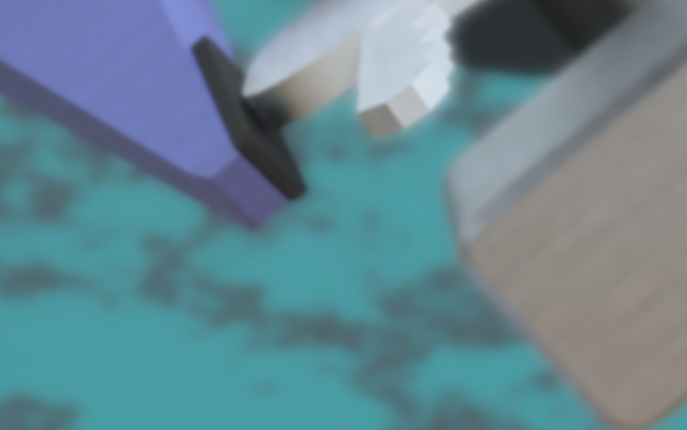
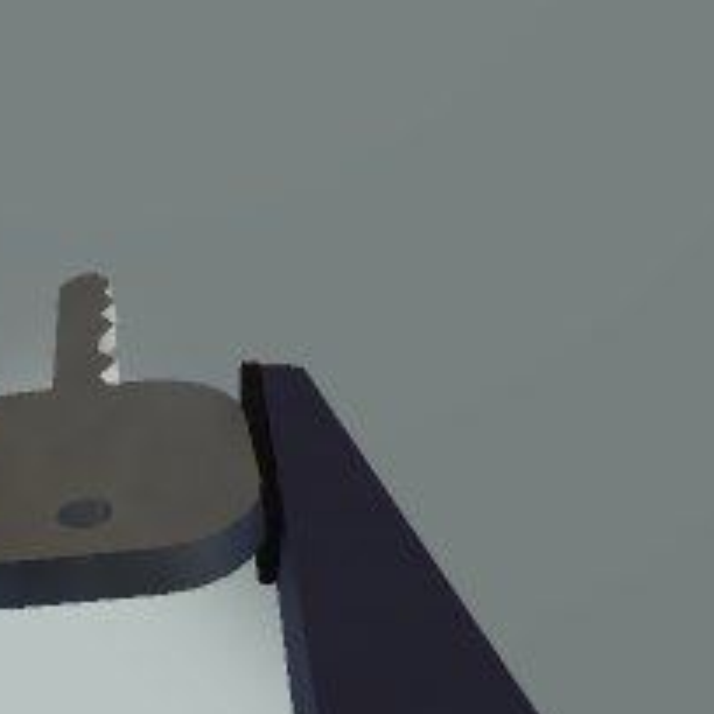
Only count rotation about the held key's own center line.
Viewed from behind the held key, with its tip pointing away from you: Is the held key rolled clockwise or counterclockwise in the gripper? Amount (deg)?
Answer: counterclockwise, 5.2°
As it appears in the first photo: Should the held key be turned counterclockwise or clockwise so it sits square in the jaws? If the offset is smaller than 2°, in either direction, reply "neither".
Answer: counterclockwise
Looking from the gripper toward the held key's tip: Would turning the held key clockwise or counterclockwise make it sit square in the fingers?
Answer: clockwise
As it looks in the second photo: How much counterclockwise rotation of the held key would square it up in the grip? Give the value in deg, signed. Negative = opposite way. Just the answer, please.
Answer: -5.2
